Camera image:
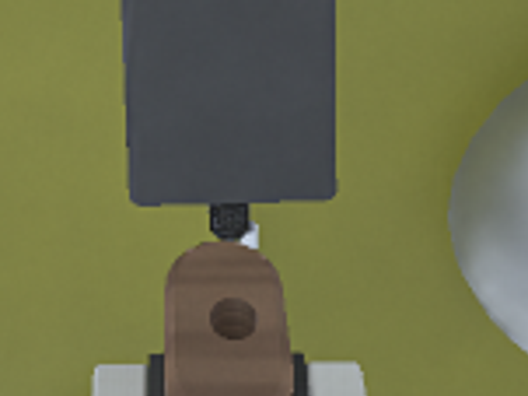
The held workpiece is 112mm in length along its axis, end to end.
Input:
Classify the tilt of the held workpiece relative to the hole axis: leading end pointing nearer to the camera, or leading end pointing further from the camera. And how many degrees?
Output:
2 degrees nearer
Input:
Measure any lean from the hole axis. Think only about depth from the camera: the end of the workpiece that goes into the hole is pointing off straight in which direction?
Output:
Toward the camera
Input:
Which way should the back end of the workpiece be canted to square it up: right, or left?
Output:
It should be canted right.
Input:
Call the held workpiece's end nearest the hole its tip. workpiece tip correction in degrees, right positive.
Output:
-2
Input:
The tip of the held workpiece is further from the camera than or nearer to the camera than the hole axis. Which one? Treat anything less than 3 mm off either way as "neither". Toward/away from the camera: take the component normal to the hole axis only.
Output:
further
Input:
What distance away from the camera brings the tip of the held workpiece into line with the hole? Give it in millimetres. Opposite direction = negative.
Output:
-7
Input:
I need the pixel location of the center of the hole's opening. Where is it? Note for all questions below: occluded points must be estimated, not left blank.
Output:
(233,318)
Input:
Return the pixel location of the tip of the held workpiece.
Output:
(229,226)
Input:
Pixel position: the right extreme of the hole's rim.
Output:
(258,319)
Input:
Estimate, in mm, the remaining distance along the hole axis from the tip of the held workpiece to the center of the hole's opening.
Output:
10 mm
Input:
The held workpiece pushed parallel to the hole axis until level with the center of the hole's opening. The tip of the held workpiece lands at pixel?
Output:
(229,277)
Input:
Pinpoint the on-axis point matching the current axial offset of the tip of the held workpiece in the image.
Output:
(234,266)
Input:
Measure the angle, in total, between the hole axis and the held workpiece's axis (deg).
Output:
3
